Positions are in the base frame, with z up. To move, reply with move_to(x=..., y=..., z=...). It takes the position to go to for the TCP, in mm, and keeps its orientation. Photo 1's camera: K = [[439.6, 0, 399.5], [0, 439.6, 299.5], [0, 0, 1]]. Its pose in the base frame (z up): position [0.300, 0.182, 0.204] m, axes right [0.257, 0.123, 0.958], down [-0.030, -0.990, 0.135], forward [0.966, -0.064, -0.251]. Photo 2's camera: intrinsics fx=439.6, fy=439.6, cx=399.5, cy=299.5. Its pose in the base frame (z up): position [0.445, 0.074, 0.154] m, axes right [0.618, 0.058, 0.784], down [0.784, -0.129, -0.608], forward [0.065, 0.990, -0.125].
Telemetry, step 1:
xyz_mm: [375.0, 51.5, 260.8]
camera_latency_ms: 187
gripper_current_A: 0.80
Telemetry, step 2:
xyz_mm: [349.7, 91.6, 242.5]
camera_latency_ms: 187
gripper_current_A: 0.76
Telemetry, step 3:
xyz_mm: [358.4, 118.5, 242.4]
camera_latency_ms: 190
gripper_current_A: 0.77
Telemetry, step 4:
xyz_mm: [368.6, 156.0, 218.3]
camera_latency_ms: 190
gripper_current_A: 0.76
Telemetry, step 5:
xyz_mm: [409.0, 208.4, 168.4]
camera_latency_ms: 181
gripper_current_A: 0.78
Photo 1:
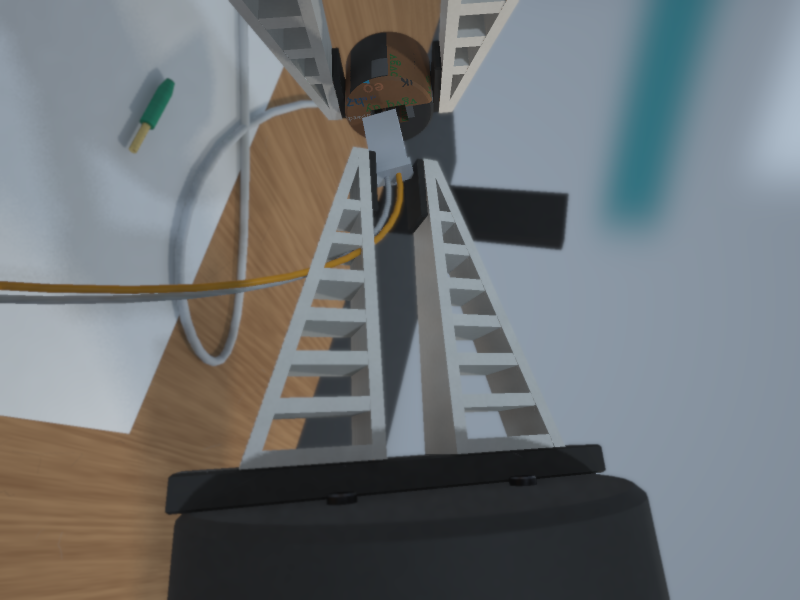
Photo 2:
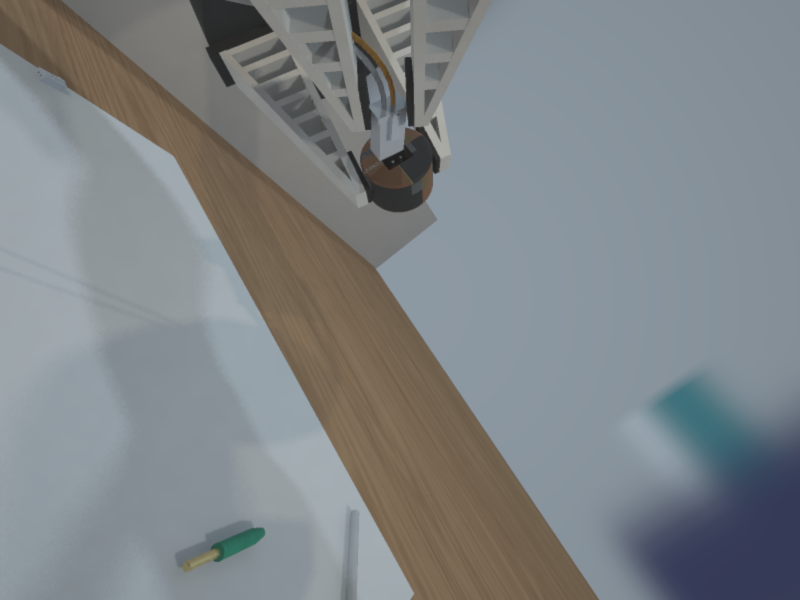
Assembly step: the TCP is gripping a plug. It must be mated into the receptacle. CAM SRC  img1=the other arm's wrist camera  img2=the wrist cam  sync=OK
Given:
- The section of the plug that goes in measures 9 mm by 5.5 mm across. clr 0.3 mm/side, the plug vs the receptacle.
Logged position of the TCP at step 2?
[349.7, 91.6, 242.5]
